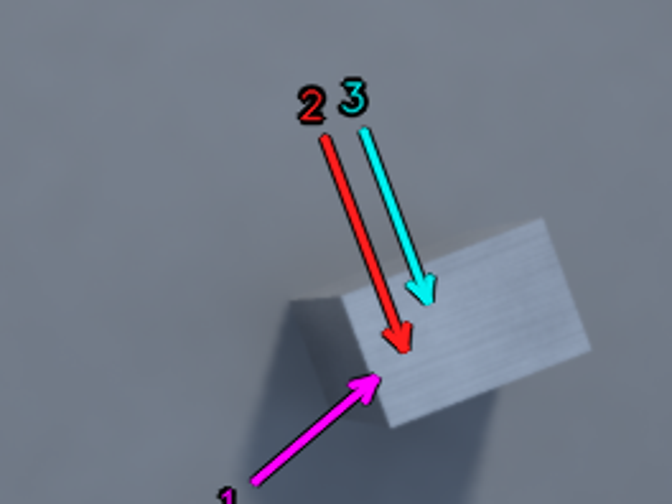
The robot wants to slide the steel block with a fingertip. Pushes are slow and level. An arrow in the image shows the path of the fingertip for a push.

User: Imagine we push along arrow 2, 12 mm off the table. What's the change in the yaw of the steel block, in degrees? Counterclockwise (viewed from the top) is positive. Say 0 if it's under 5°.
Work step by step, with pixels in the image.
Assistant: The push goes from (324, 138) to (403, 348).
In the image, it goes mostly down.
The center of mass is at (430, 323).
The push's line passes left of the center of mass.
Pushing down, left of the center of mass, turns it counterclockwise.
Answer: 52
